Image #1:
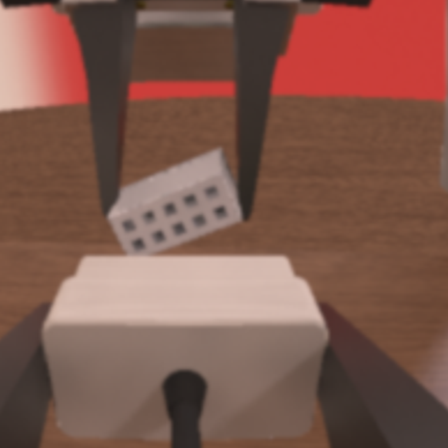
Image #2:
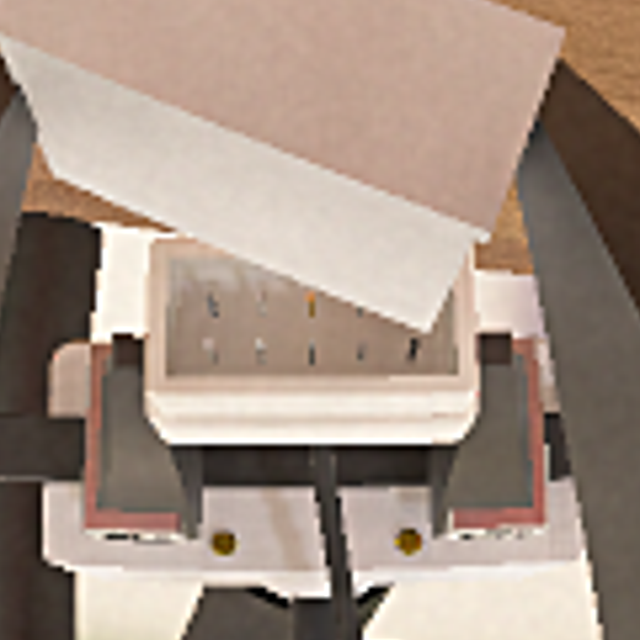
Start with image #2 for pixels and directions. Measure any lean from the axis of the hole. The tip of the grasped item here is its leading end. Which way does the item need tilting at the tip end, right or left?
Right

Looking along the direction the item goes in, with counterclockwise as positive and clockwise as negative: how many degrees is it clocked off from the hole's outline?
-23°

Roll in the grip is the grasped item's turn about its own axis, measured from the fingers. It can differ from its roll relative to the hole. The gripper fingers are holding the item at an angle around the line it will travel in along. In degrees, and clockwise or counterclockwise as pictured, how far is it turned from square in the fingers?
23 degrees, clockwise

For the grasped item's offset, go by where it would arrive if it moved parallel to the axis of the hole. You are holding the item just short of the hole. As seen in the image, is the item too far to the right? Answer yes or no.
No
